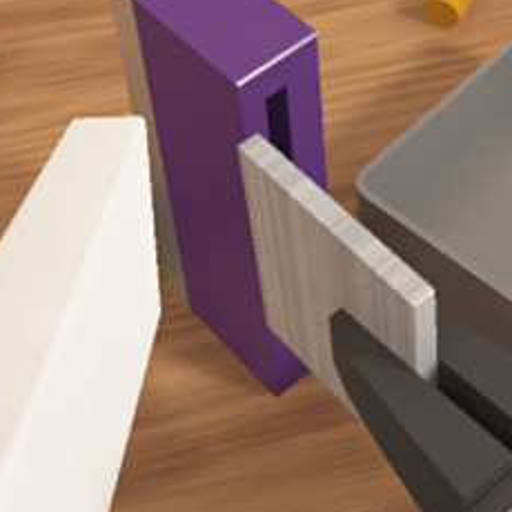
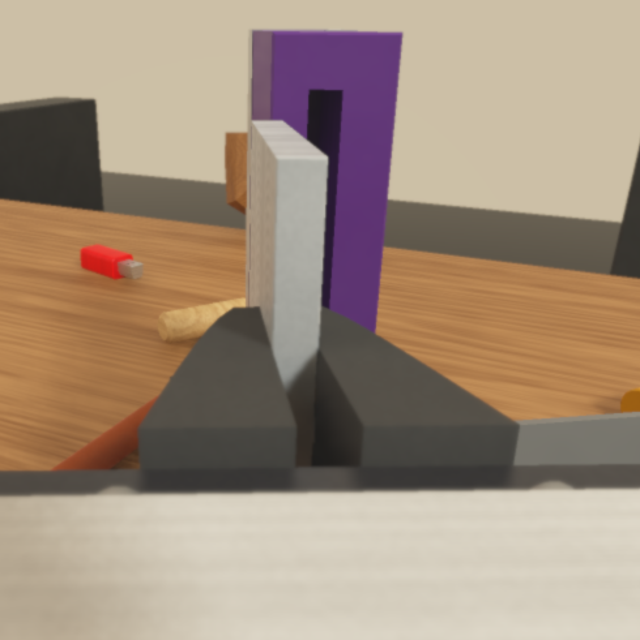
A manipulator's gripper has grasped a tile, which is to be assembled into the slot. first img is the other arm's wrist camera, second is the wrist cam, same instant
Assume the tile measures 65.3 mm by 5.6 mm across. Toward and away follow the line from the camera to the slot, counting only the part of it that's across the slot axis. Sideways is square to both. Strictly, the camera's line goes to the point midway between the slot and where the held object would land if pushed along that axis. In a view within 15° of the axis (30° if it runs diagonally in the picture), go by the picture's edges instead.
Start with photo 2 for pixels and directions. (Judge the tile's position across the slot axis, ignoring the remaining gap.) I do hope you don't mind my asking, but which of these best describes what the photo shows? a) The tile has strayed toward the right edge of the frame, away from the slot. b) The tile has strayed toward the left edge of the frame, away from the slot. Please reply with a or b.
b

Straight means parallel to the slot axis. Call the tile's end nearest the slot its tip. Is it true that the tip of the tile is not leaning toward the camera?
Yes

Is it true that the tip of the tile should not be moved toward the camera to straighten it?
No
